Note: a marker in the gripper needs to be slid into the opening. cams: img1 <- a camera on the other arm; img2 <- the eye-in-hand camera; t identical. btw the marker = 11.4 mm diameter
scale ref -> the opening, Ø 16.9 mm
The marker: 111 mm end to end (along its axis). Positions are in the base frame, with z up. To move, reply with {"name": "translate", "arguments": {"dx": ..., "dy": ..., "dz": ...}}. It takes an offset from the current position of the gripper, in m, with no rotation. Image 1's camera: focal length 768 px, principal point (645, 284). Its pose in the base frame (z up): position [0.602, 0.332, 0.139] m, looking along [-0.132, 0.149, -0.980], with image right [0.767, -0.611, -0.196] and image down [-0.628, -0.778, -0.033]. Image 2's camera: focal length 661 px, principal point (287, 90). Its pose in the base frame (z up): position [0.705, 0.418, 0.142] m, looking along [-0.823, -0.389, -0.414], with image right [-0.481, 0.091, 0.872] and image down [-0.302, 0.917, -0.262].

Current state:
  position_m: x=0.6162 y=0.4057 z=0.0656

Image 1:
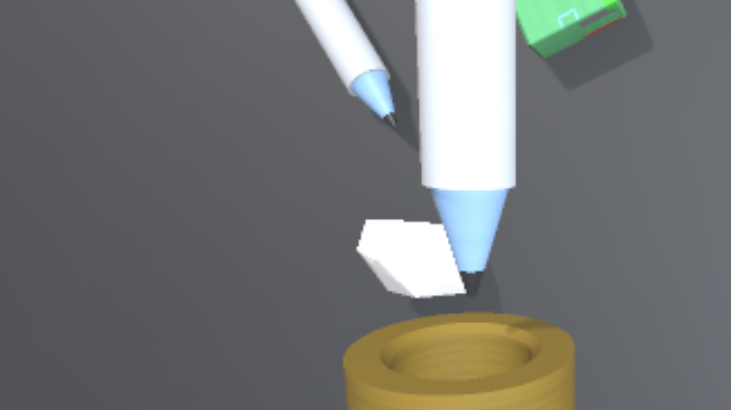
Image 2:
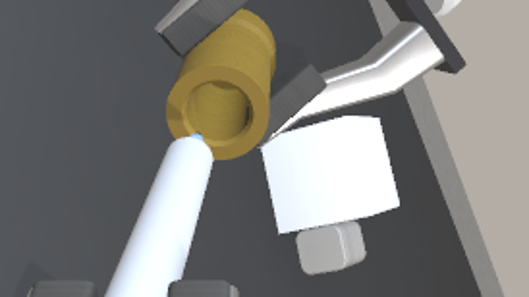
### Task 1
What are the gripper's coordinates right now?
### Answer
x=0.6162 y=0.4057 z=0.0656
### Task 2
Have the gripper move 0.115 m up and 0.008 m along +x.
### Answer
{"name": "translate", "arguments": {"dx": 0.0080, "dy": 0.0000, "dz": 0.1150}}
